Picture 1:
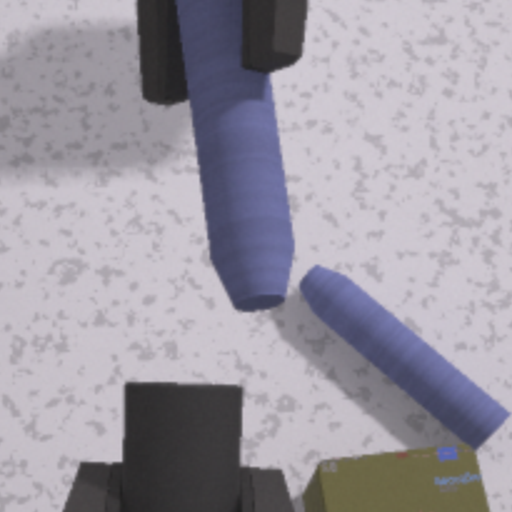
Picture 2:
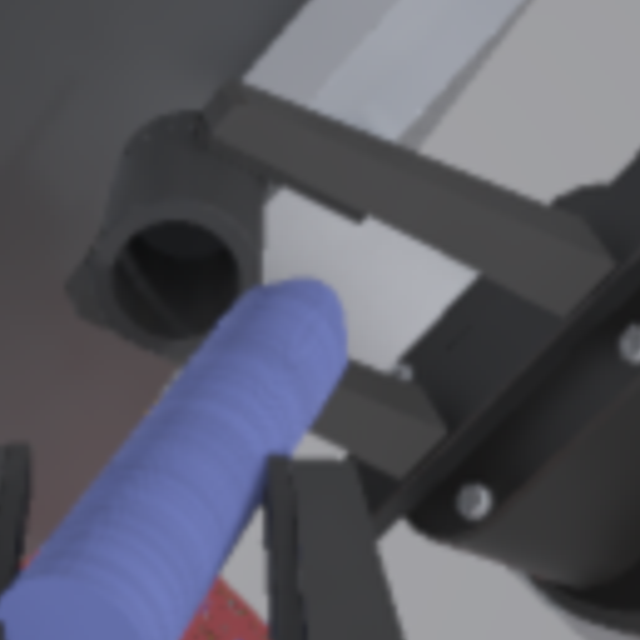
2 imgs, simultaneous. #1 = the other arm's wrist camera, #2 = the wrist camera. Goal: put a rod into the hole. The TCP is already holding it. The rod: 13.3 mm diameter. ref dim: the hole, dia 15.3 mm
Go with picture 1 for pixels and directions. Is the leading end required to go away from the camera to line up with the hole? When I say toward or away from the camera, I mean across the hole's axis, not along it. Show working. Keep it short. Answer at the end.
Picture 1: leading end at (259, 303), hole at (184, 383)
Picture 2: leading end at (307, 311), hole at (175, 280)
Let g be the gap along the axis, d the offset away from picture 1's camera, and s the offset to the right in picture 1
s ≈ 11.7 mm
In picture 1 it looks 12.8 mm out along the axis: 1.0 g + 0.02 d = 12.8
In picture 2 it looks 14.6 mm across the axis (right is positive): -0.85 d + 0.52 s = 14.6
Solving: g = 13.0 mm, d = -10.0 mm
Answer: Yes
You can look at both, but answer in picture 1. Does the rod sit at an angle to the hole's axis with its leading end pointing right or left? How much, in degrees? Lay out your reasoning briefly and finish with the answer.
Leading end at (259, 303)
30 mm back along its center line: (234, 122)
If it were straight, that would be at (268, 100)
The difference has a component of 31.9 px left
At about 6.46 px/mm, that's 31.9 / 6.46 = 4.9 mm
Its tail end leans asin(4.9 / 30) = 9° that way, so its leading end points right
Answer: 9° right
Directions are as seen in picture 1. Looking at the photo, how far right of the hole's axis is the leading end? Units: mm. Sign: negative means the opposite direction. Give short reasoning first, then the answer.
Leading end at (259, 303), hole at (184, 383)
Gap along the axis ≈ 13.0 mm
Pushed straight in, it lands at (255, 387)
Its miss has a component of 71.8 px right
Scale that way ≈ 6.12 px/mm
Offset = 71.8 / 6.12 = 11.7 mm
Answer: 11.7
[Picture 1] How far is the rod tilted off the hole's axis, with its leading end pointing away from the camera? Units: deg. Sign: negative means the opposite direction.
-13
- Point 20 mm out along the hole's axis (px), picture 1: (187, 263)
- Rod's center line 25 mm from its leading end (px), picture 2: (235, 415)
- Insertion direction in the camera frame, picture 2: [0.09, -0.50, 0.86]
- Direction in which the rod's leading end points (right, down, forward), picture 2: [0.37, -0.46, 0.81]
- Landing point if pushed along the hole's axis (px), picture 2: (307, 262)
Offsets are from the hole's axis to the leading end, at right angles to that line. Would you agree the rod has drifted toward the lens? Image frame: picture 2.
Yes
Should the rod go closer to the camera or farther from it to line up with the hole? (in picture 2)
Farther
